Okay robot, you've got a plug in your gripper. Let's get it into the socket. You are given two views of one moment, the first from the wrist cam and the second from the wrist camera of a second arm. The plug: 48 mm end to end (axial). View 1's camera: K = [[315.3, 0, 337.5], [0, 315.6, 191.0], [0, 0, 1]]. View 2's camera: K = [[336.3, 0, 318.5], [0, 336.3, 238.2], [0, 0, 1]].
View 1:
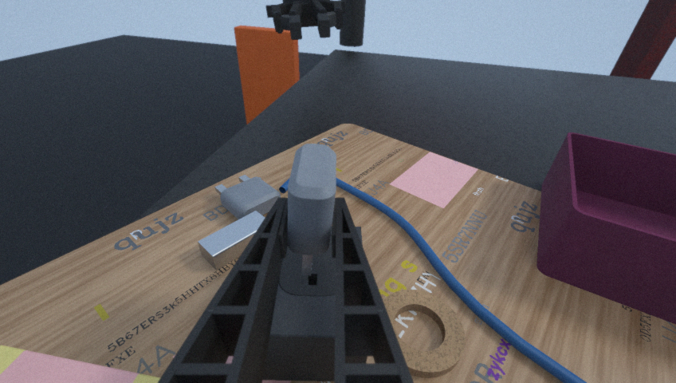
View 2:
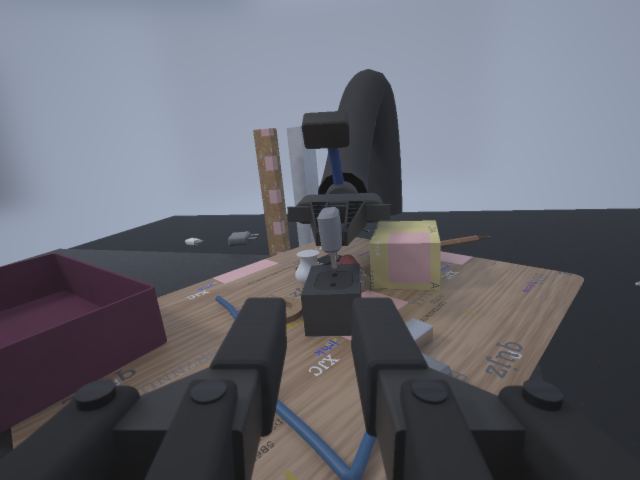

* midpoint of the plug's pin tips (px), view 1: [308, 251]
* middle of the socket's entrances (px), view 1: [313, 261]
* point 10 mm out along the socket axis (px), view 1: [313, 247]
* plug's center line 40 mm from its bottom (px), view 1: [313, 181]
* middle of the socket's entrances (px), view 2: [333, 279]
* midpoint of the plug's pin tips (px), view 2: [335, 263]
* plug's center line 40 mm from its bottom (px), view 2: [329, 220]
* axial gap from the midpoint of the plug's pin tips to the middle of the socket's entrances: 13.4 mm
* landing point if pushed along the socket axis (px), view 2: [336, 277]
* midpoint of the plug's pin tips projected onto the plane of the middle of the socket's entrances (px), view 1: [309, 270]
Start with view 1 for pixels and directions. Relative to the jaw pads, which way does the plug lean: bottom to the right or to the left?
left
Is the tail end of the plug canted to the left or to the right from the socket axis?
right
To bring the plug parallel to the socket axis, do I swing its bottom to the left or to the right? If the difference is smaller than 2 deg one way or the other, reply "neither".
right
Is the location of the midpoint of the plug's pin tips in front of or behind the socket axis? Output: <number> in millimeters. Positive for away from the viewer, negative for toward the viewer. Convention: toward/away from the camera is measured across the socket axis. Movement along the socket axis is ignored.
-5.8
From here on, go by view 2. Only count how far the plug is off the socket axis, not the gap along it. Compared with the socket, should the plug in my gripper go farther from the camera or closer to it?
It should go closer to the camera.
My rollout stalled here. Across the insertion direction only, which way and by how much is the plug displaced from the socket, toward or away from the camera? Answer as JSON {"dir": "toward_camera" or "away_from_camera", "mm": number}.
{"dir": "away_from_camera", "mm": 5.7}
